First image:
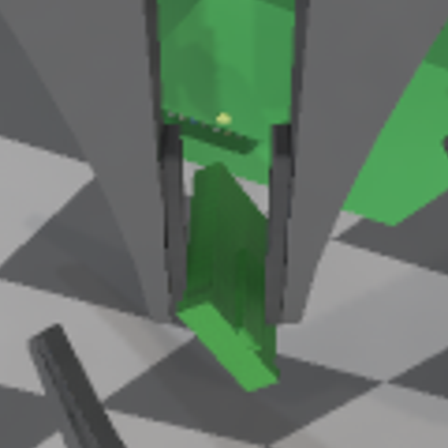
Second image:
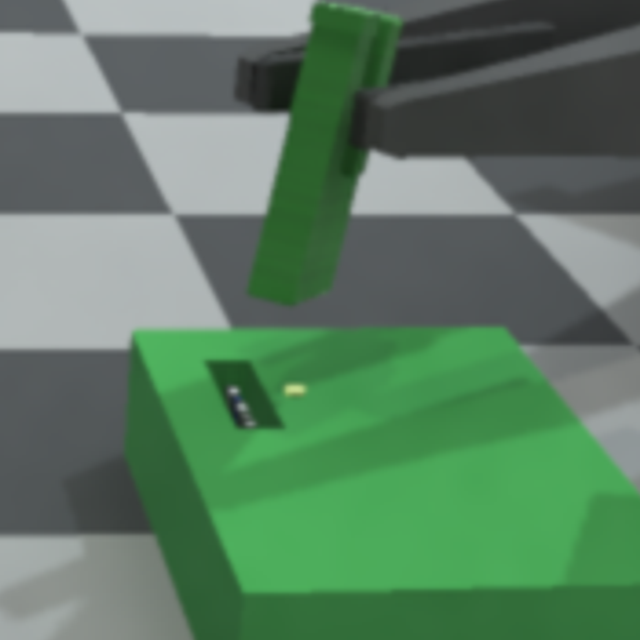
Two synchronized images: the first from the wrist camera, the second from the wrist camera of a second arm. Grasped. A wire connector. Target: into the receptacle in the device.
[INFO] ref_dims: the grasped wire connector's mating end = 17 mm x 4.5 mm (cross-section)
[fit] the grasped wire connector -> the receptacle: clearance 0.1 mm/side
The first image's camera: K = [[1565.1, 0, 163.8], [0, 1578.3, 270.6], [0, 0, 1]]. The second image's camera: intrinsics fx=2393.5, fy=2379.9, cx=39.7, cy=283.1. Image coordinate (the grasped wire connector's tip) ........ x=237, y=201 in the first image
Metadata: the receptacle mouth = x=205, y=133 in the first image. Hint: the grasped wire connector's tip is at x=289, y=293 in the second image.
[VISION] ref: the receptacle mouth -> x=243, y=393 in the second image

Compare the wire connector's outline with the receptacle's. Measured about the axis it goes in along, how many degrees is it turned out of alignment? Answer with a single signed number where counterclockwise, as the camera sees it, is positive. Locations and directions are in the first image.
-28 degrees
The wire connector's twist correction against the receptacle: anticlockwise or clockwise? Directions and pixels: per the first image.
The twist correction is anticlockwise.
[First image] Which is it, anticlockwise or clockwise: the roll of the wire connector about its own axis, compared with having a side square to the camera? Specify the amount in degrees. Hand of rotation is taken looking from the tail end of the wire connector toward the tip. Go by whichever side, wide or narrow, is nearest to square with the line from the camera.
33° anticlockwise
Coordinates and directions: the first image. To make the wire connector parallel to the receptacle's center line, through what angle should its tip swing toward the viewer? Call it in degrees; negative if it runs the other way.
15
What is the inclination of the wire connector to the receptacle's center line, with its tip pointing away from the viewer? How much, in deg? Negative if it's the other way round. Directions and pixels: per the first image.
15
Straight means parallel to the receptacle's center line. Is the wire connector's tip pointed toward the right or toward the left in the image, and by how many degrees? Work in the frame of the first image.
Toward the right, 2°
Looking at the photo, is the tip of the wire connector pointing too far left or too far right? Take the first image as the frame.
It's pointing too far right.
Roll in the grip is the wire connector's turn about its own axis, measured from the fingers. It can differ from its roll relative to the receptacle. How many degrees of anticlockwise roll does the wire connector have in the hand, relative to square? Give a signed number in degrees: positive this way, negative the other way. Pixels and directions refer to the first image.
31
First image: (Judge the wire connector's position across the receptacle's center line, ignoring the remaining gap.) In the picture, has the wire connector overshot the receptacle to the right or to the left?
It has overshot to the right.
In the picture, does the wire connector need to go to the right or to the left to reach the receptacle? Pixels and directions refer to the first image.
It needs to go to the left.
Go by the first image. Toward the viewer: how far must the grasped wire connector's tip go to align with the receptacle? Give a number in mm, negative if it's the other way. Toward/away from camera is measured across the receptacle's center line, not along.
-0.4
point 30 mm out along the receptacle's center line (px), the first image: x=202, y=314
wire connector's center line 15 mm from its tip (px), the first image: x=232, y=278
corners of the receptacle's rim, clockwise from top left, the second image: x=203, y=360, x=249, y=359, x=286, y=428, x=237, y=429
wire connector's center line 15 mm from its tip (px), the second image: x=327, y=140
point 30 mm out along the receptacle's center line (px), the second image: x=265, y=100
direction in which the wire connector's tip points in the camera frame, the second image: [-0.22, 0.96, 0.16]
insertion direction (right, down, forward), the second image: [-0.04, 0.94, 0.35]
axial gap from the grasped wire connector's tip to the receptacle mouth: 12.0 mm
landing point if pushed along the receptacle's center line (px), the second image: x=279, y=409
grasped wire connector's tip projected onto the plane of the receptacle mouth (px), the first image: x=237, y=131
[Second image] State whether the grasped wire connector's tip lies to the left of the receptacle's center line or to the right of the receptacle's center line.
right
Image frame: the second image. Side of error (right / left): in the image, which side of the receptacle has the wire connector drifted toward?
Right
